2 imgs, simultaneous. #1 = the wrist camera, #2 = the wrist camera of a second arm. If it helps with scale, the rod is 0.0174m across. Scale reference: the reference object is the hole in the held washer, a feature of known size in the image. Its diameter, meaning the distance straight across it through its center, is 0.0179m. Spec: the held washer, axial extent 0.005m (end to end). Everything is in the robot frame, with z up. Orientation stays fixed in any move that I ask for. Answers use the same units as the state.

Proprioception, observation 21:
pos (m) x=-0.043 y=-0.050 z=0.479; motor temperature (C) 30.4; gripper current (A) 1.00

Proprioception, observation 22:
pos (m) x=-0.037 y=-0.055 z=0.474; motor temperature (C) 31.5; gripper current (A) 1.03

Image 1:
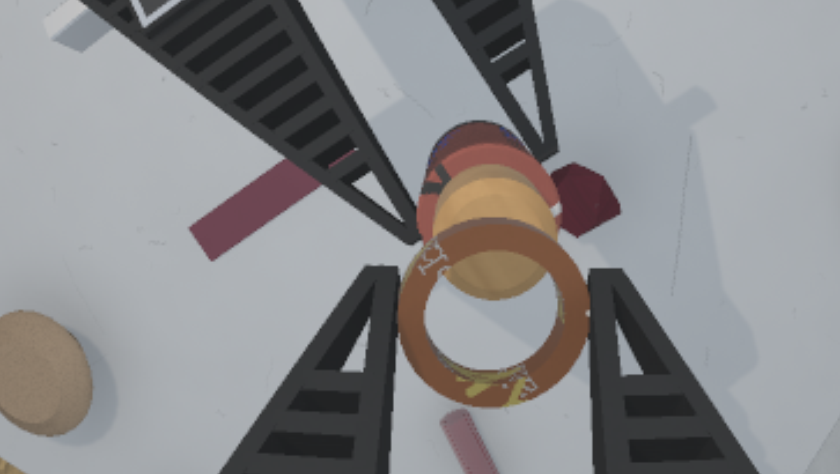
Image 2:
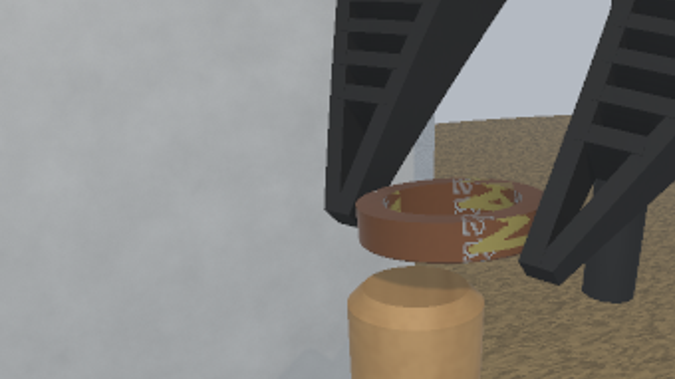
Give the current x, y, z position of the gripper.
x=-0.037 y=-0.055 z=0.474
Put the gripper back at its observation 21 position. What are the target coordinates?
x=-0.043 y=-0.050 z=0.479
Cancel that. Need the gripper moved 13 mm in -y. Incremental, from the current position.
x=0.000 y=-0.013 z=0.000
